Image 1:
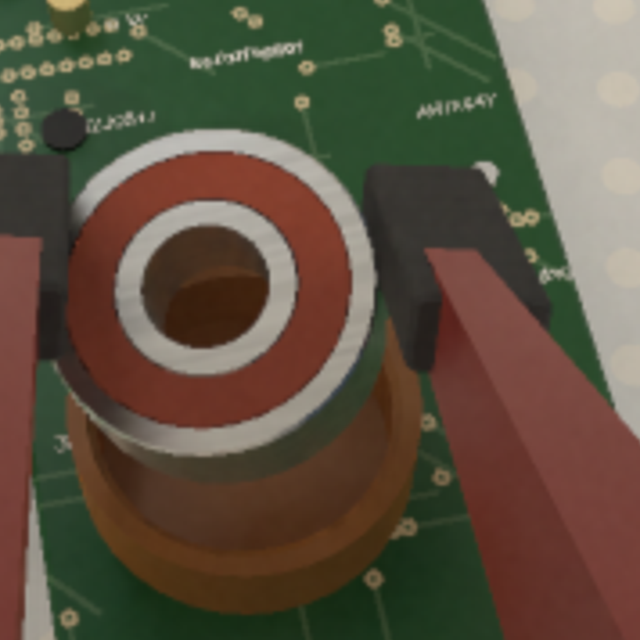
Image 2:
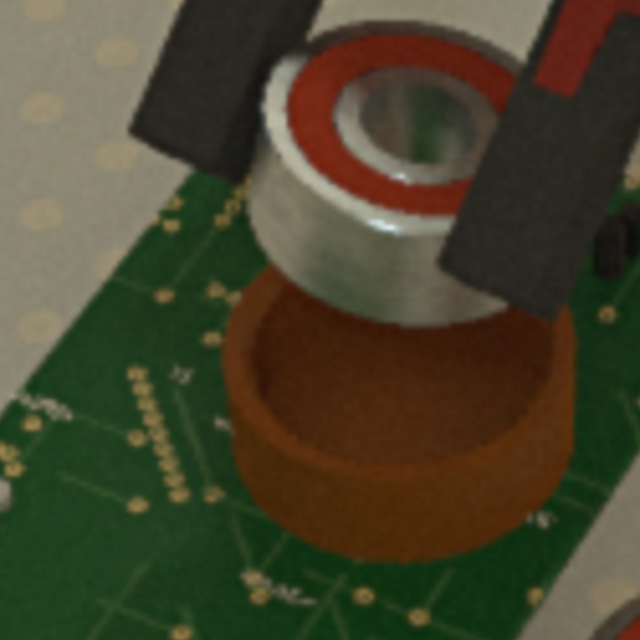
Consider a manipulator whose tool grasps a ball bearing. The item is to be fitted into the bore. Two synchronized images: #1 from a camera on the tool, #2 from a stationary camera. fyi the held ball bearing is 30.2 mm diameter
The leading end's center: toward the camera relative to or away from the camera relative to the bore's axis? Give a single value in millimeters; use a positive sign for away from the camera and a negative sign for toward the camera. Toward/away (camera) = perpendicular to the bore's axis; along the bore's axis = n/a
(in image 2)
-0.8
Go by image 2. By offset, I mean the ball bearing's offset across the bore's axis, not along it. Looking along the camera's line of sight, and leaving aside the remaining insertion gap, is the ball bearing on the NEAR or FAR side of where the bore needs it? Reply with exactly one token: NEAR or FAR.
NEAR
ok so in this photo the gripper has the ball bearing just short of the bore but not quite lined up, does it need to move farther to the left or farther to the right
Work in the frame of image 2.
farther to the left
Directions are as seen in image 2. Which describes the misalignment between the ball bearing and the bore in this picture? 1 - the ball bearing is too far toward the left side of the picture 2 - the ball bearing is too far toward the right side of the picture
2
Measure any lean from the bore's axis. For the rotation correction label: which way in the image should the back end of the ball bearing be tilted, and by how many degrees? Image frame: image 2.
Left, 11°
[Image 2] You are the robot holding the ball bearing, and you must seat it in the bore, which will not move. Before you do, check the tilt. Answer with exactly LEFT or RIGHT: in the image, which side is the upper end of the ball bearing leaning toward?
RIGHT
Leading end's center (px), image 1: (224, 324)
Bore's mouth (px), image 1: (242, 404)
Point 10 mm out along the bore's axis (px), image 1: (240, 363)
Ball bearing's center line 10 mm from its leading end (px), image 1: (207, 291)
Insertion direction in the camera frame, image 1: [0.08, 0.49, 0.87]
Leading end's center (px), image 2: (401, 215)
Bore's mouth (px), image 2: (398, 346)
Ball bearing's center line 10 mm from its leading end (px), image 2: (416, 135)
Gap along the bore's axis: 18.9 mm
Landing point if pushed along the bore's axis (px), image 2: (408, 351)
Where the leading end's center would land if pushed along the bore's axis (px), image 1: (229, 404)
